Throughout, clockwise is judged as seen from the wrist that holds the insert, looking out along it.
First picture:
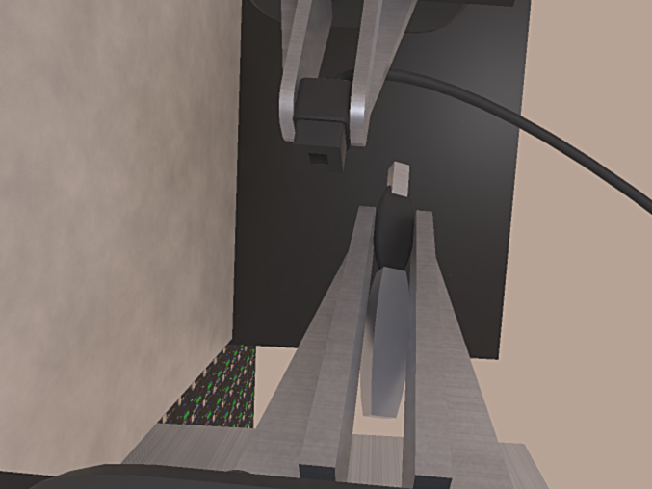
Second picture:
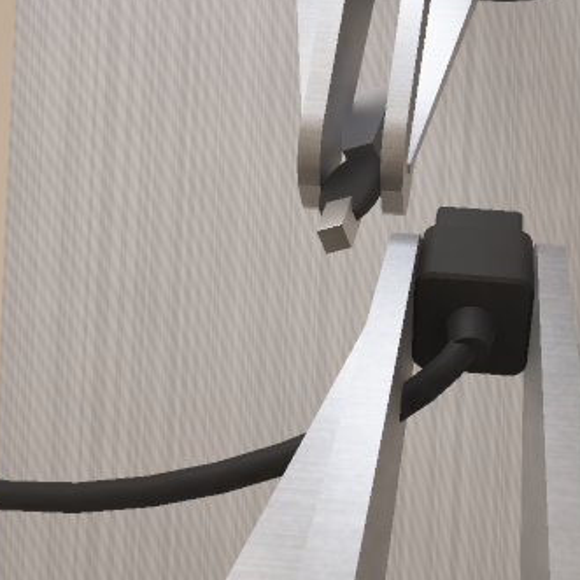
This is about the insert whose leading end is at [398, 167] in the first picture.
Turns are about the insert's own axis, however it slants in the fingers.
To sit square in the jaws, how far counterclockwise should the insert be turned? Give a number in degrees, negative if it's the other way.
20.3
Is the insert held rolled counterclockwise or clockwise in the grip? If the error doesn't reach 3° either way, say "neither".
clockwise
